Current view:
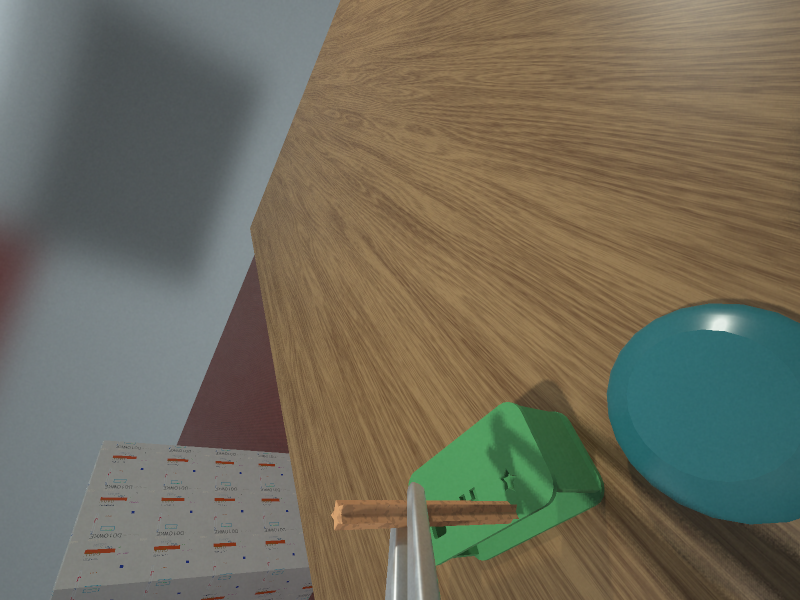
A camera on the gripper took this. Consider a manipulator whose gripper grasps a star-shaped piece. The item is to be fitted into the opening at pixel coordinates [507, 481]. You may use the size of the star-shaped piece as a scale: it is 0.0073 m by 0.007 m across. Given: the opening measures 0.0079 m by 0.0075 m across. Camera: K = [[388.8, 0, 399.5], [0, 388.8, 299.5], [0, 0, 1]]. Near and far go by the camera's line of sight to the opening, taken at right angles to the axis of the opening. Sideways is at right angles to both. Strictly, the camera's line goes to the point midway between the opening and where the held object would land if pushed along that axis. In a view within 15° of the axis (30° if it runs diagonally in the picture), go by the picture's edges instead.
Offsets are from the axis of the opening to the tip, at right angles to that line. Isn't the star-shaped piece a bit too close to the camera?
Yes
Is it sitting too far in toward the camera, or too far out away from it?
Too far in toward the camera
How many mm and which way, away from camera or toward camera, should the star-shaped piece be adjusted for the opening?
3.0 mm away from the camera.
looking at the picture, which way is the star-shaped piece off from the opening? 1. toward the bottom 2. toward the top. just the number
1
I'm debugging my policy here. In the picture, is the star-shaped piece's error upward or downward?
Downward
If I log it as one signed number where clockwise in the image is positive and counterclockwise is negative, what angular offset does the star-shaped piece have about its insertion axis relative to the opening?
-17°
